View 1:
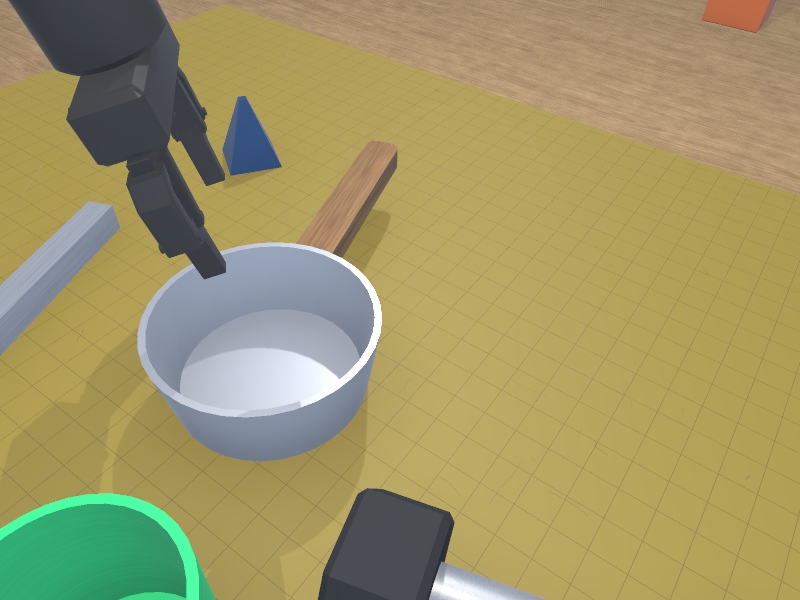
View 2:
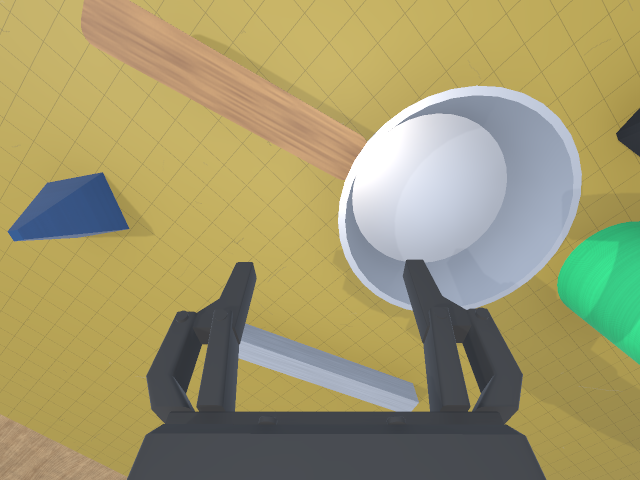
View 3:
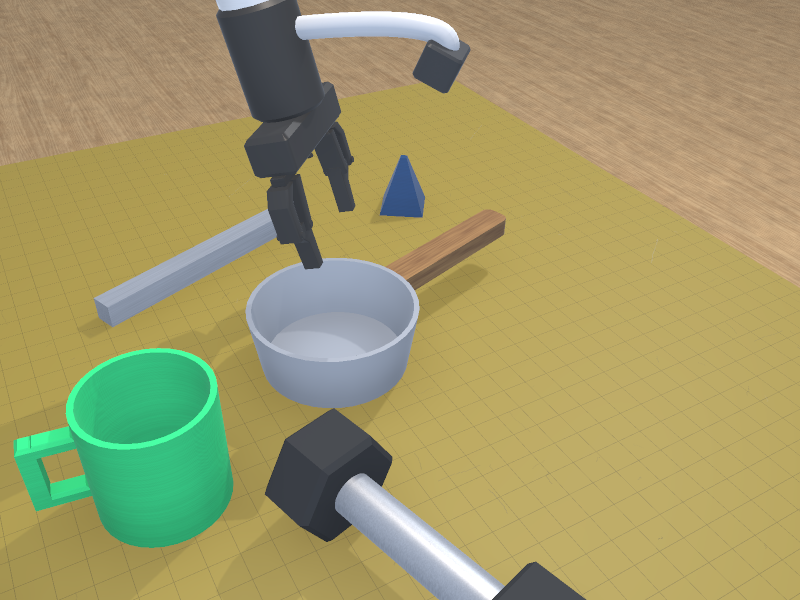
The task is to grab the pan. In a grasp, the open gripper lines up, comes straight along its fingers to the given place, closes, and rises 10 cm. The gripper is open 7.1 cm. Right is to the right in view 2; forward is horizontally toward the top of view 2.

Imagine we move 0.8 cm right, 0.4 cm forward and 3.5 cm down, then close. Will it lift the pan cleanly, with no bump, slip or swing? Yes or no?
No

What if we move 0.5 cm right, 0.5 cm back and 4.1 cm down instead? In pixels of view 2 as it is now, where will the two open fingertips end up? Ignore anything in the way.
[278, 245] and [394, 243]

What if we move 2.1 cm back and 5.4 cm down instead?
[275, 257] and [380, 255]
